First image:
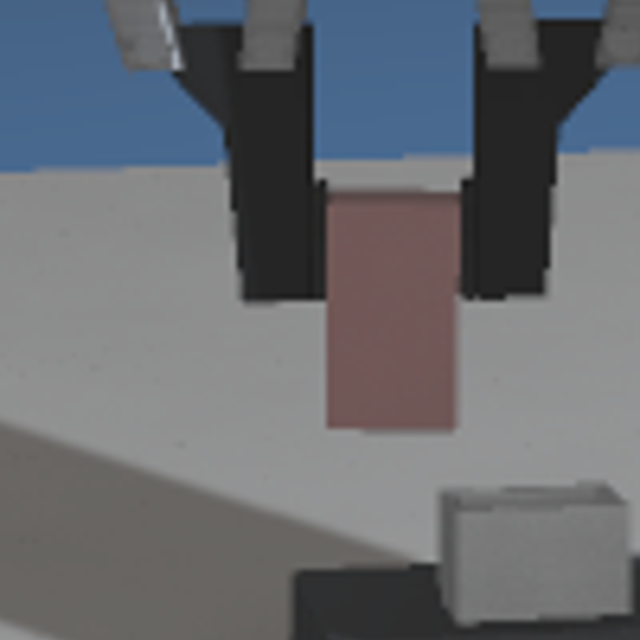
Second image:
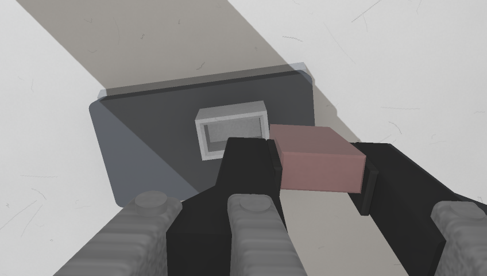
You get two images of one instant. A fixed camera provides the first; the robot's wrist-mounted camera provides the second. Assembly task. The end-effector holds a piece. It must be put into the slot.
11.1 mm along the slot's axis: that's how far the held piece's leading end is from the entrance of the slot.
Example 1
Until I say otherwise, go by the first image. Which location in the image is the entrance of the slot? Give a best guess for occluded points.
(533, 497)
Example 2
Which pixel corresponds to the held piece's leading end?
(391, 423)
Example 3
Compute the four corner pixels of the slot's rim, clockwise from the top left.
(459, 493), (593, 487), (608, 501), (471, 507)
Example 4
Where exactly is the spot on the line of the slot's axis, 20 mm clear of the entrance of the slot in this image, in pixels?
(533, 352)
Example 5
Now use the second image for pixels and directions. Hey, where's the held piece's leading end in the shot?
(298, 138)
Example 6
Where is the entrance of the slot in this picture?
(233, 136)
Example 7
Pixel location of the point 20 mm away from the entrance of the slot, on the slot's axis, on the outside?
(233, 159)
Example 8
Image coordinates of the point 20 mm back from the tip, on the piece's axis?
(311, 157)
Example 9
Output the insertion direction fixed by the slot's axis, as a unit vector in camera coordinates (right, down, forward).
[-0.01, -0.33, 0.94]
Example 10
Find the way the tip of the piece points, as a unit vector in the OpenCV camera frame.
[0.01, -0.24, 0.97]
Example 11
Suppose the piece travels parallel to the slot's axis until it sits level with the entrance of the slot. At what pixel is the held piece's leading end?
(292, 127)
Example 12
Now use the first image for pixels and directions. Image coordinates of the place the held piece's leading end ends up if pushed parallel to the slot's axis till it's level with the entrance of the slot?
(391, 504)
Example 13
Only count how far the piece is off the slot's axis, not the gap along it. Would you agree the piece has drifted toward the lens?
Yes
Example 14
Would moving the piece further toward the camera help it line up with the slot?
No
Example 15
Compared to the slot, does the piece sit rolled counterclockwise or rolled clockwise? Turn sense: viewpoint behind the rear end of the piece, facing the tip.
Clockwise
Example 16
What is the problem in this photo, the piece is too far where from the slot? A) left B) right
A
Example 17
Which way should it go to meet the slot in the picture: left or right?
Right
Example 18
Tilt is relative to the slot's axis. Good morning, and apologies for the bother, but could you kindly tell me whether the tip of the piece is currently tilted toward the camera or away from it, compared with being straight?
Away
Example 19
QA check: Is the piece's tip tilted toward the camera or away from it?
The tip is tilted 6° away from the camera.
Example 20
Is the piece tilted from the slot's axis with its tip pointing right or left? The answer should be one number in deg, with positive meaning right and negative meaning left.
-1
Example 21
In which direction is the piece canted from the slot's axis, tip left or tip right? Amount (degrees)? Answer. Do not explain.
1 deg left
